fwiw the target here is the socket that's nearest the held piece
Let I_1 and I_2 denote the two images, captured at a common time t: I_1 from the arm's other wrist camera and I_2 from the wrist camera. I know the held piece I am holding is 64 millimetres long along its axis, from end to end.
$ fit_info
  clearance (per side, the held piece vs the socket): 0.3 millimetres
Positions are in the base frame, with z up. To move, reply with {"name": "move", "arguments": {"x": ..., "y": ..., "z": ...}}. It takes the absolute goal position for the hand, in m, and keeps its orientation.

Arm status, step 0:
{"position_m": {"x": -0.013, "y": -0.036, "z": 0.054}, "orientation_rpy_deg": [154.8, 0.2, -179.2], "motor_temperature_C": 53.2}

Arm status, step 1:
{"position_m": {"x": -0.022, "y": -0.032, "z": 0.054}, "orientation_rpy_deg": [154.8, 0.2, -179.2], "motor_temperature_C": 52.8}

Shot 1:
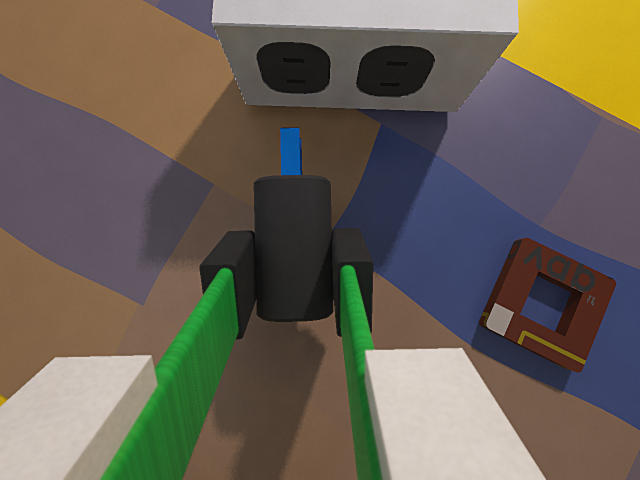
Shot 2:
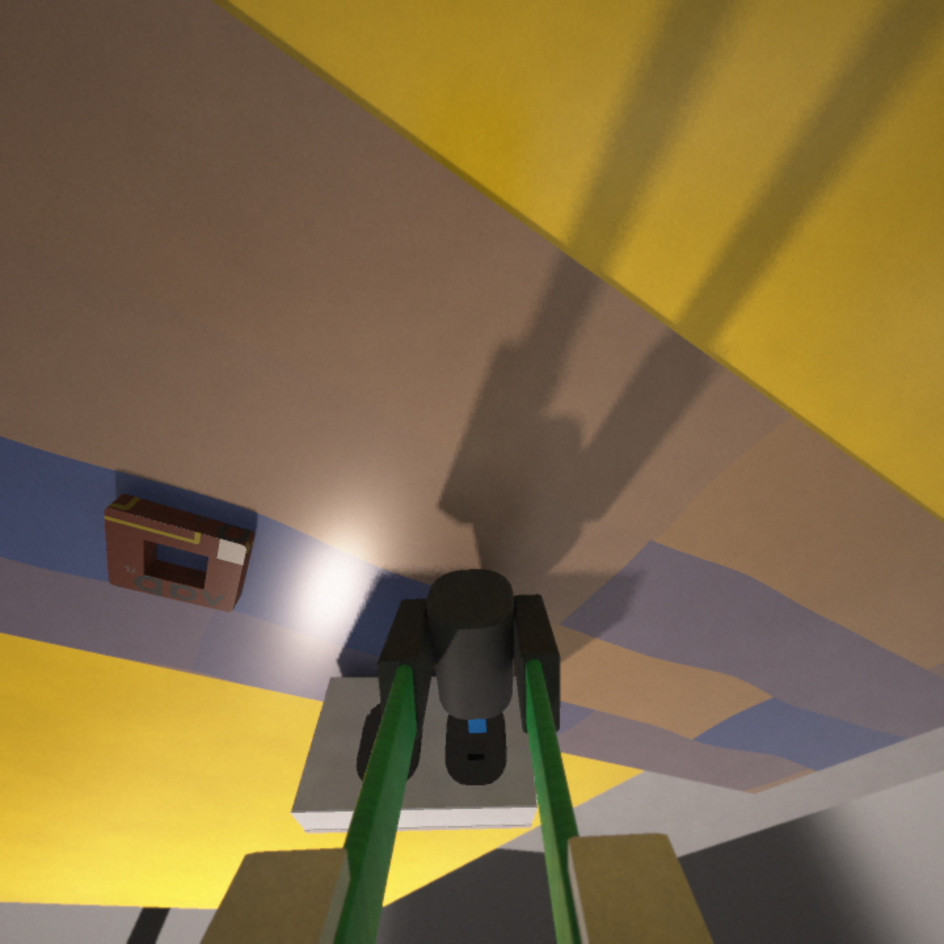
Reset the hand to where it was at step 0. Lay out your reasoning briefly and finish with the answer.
Now at {"x": -0.022, "y": -0.032, "z": 0.054}
Move by {"x": 0.009, "y": -0.004, "z": 0.000}
x: -0.022 + 0.009 = -0.013
y: -0.032 - 0.004 = -0.036
z: 0.054 + 0.000 = 0.054
=> {"name": "move", "arguments": {"x": -0.013, "y": -0.036, "z": 0.054}}
